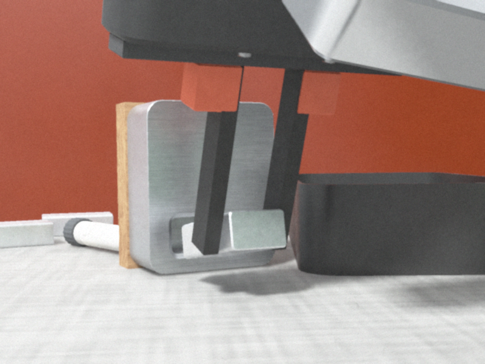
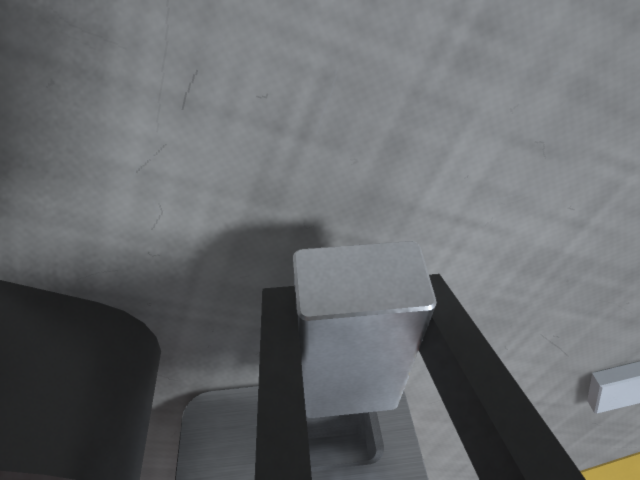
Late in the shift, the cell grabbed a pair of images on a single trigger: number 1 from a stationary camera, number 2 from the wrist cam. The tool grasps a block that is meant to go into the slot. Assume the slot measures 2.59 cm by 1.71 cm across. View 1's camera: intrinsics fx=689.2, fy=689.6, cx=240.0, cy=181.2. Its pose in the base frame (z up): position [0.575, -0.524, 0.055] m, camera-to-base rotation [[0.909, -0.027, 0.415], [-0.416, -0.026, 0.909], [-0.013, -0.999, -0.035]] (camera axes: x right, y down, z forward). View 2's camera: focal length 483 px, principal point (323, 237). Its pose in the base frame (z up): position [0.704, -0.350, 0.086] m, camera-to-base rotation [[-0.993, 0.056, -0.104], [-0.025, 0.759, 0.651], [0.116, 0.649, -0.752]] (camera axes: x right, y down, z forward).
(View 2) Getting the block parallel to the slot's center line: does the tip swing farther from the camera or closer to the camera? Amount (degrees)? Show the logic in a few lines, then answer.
Tip at (348, 385)
30 mm back along its center line: (355, 329)
If it were straight, that would be at (351, 307)
The difference has a component of 20.7 px closer to the camera
At about 3.71 px/mm, that's 20.7 / 3.71 = 5.6 mm
Its tail end leans asin(5.6 / 30) = 11° that way, so its tip points farther from the camera
=> 11 deg closer
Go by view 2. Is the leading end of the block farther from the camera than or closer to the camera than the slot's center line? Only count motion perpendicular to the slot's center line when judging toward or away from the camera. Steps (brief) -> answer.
View 2: tip at (348, 385), slot at (327, 431)
View 1: tip at (207, 240), slot at (198, 234)
Let g be the gap along the axis, d the offset away from view 2's camera, and s the offset to the right in view 2
s ≈ 5.3 mm
In view 2 it looks 10.8 mm out along the axis: 0.46 g + 0.89 d - 0.03 s = 10.8
In view 1 it looks 1.7 mm across the axis (down is positive): 0.99 d + 0.12 s = 1.7
Solving: g = 21.7 mm, d = 1.1 mm
=> farther
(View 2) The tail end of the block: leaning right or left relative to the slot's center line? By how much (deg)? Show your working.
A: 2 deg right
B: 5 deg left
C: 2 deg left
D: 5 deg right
Tip at (348, 385)
30 mm back along its center line: (355, 329)
If it were straight, that would be at (351, 307)
The difference has a component of 4.0 px right
At about 4.77 px/mm, that's 4.0 / 4.77 = 0.8 mm
Its tail end leans asin(0.8 / 30) = 2° that way, so its tip points left
=> A
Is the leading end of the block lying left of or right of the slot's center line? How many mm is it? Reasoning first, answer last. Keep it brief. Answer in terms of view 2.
Tip at (348, 385), slot at (327, 431)
Gap along the axis ≈ 22.0 mm
Pushed straight in, it lands at (346, 428)
Its miss has a component of 18.6 px right
Scale that way ≈ 3.52 px/mm
Offset = 18.6 / 3.52 = 5.3 mm
=> 5.3 mm right
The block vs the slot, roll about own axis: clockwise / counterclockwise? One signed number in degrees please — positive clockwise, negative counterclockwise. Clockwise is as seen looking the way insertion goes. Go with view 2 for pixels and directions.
1
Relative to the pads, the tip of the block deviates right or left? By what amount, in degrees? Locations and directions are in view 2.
0 deg
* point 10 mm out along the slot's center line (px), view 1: (207, 236)
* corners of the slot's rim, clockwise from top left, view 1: (172, 218), (223, 215), (223, 250), (173, 254)
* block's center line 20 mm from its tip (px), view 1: (226, 236)
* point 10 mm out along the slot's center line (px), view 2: (327, 413)
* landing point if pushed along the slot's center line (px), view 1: (188, 235)
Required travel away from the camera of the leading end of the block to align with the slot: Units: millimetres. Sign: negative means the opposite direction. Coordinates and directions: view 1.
5.1
